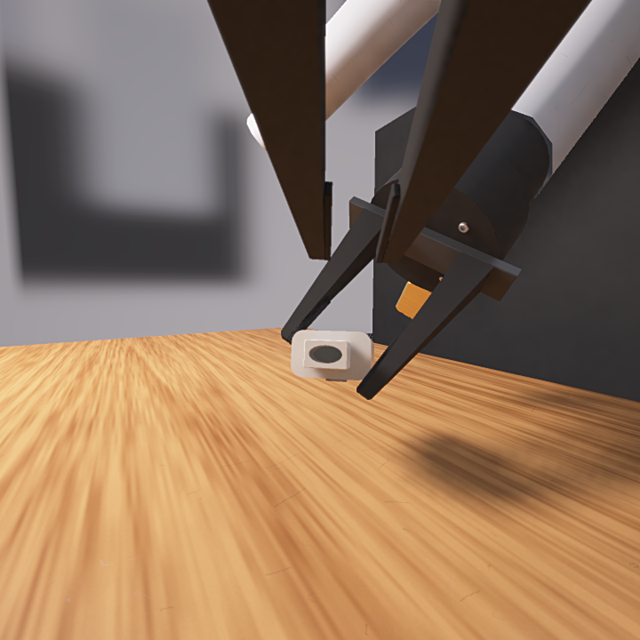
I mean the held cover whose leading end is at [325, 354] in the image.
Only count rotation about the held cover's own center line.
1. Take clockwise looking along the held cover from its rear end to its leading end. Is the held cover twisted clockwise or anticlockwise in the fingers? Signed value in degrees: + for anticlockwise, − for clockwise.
-31

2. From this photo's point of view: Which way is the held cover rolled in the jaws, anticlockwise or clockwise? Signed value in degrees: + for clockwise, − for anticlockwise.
-31

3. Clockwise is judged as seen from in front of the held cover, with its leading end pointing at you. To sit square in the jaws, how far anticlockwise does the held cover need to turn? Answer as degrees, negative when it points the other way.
-31
